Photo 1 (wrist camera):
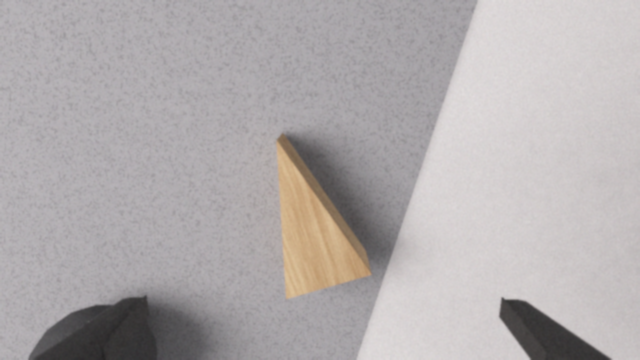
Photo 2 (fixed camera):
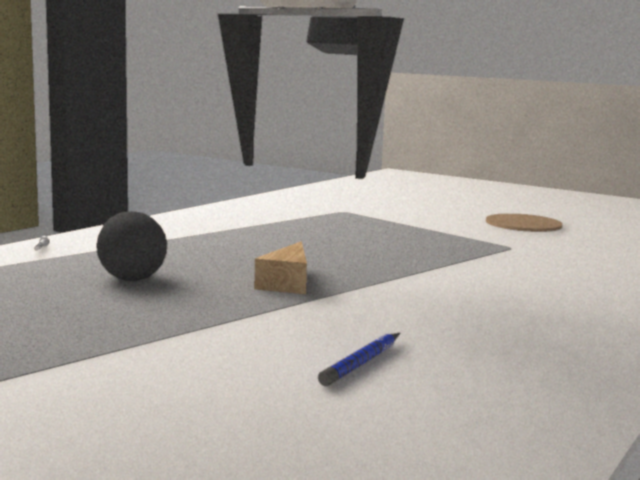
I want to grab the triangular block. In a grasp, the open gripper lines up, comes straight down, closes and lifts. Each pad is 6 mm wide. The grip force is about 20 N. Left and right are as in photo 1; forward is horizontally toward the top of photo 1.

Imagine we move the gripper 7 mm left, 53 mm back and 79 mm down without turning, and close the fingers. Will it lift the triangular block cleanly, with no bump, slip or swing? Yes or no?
No

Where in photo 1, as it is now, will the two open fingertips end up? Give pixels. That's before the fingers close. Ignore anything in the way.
[215, 307] and [405, 308]
